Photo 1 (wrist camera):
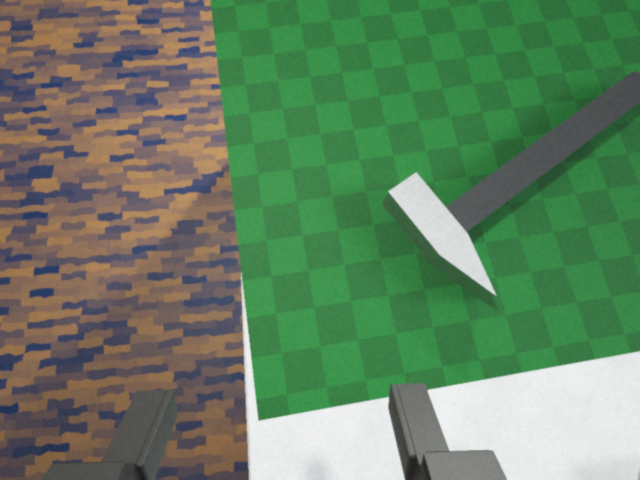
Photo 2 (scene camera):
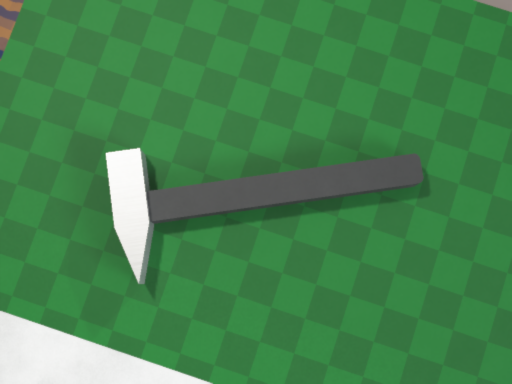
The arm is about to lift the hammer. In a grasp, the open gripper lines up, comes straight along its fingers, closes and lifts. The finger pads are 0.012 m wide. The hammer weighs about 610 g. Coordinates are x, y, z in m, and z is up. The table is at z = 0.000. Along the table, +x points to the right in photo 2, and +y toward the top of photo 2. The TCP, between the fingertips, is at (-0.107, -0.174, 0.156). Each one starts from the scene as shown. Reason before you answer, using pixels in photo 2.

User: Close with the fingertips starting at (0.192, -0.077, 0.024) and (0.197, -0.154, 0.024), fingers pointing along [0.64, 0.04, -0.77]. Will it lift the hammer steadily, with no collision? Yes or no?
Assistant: Open fingertips: (318, 138) and (325, 231)
Their height above the table: 0.024 m
Way in: clear.
The fingers overlap it by 0.001 m from their tips.
They meet a corner or a slope.
That's too steep for friction to hold.
Answer: No

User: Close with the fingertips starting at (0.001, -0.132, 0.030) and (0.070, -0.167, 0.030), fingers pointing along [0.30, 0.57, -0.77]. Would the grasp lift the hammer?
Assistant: Open fingertips: (86, 203) and (169, 247)
Their height above the table: 0.030 m
Way in: clear.
The fingers overlap it by 0.002 m from their tips.
They meet a corner or a slope.
That's too steep for friction to hold.
Answer: No
